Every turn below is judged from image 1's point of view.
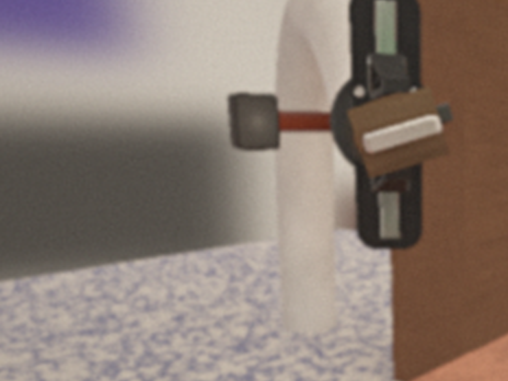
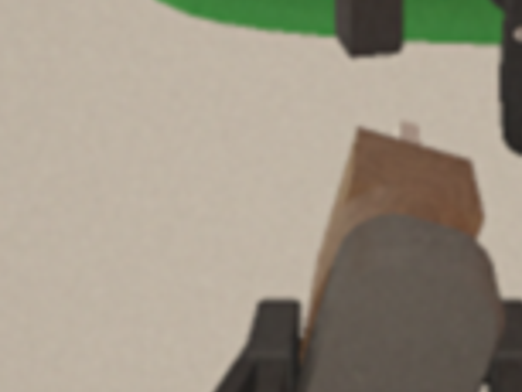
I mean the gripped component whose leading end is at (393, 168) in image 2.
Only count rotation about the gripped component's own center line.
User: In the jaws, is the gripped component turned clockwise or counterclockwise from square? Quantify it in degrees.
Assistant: 17° counterclockwise
